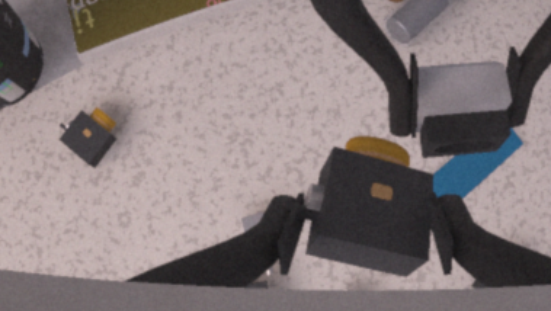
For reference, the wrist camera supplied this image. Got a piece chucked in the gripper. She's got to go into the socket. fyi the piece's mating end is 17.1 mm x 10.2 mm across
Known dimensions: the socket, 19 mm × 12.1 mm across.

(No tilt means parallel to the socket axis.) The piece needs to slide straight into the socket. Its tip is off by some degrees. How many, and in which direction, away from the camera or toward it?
20 degrees, away from the camera.
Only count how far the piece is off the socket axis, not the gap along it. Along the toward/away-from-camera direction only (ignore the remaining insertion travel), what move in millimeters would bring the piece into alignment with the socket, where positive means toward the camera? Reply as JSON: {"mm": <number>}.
{"mm": -26.8}
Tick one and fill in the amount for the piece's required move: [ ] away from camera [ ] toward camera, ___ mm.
Away from camera, 26.8 mm
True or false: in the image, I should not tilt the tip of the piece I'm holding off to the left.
False
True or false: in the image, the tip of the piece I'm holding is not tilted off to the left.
True
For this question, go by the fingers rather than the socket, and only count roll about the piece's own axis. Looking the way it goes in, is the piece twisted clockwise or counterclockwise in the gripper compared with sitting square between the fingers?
It's twisted clockwise in the gripper.
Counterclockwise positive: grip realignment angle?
+20°
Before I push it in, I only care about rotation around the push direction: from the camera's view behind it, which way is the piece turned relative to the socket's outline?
Clockwise
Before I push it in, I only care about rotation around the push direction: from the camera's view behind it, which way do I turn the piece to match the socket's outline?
Counterclockwise
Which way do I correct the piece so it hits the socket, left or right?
right
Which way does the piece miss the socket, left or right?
left
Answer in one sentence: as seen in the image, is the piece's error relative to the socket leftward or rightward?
Its error is leftward.
